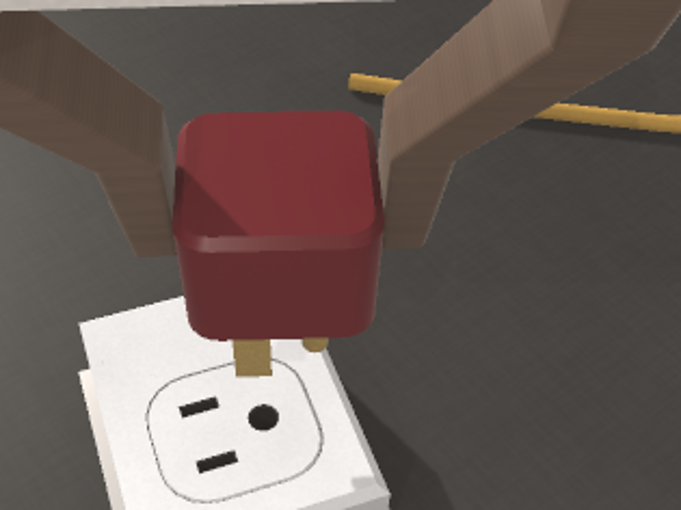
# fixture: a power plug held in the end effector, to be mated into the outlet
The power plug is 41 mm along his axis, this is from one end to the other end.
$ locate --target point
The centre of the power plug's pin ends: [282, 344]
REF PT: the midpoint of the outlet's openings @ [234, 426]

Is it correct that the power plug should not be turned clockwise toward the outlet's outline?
Yes
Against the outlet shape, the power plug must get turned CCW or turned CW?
CCW
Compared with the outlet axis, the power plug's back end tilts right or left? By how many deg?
1 deg right
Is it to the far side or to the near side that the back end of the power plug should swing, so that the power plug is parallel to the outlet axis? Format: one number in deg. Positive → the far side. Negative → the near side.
0
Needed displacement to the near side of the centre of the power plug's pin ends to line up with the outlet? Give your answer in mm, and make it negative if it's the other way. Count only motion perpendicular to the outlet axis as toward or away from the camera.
+6.5
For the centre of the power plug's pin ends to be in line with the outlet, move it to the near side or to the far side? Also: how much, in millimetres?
6.5 mm to the near side
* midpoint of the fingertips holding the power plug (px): [279, 218]
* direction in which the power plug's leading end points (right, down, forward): [-0.01, 0.57, 0.82]
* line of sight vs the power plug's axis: 37 deg
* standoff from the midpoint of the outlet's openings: 15.7 mm
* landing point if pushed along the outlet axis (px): [284, 392]
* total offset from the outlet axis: 12.2 mm
